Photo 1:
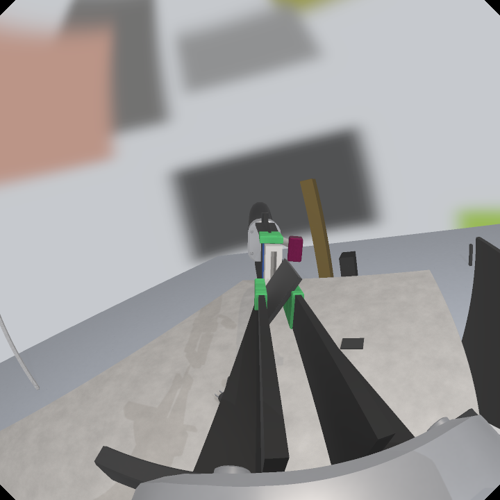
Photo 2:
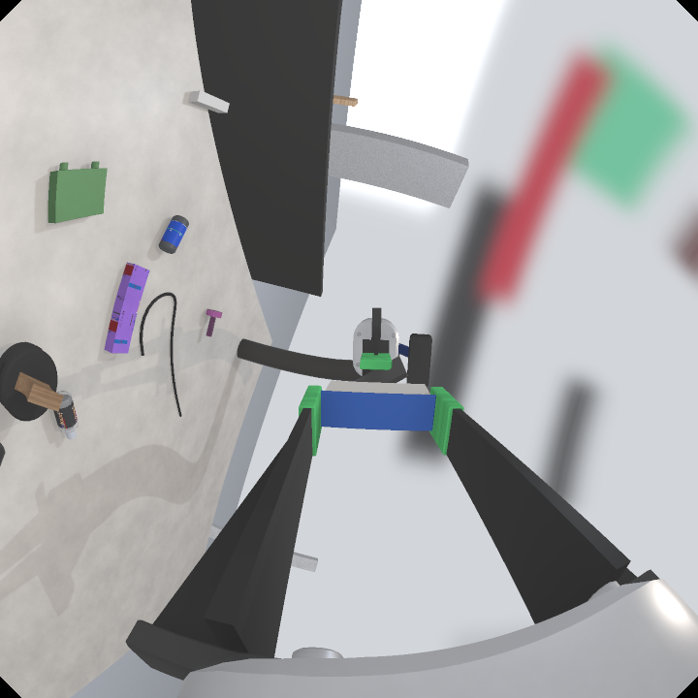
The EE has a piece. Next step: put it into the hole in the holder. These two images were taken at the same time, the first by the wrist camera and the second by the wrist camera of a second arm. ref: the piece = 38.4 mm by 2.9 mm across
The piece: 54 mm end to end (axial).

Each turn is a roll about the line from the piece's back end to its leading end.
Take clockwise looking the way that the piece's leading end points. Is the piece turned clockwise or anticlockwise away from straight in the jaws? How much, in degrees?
Clockwise, 32°
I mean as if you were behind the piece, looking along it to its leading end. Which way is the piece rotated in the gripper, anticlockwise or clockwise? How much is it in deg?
Clockwise, 32°
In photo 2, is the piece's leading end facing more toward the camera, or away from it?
Toward
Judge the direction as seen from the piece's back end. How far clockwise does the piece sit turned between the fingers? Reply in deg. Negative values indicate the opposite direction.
32
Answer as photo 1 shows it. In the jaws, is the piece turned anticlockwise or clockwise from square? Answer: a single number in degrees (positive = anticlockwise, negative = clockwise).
-32
